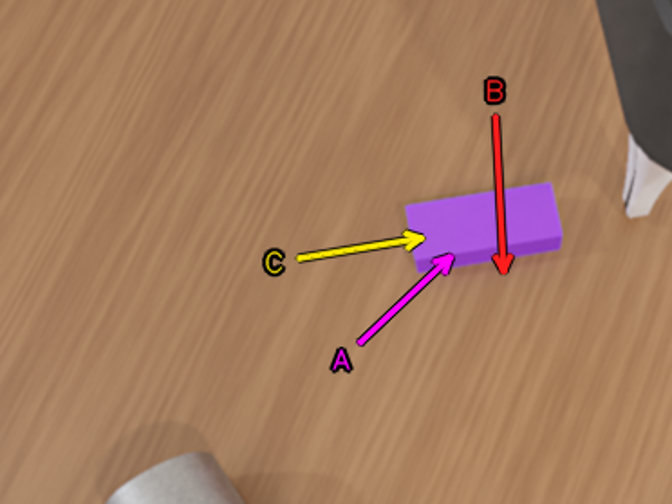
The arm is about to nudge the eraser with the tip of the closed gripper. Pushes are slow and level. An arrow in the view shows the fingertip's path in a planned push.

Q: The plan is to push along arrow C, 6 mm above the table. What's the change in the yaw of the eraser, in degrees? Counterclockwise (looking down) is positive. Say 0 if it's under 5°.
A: 0
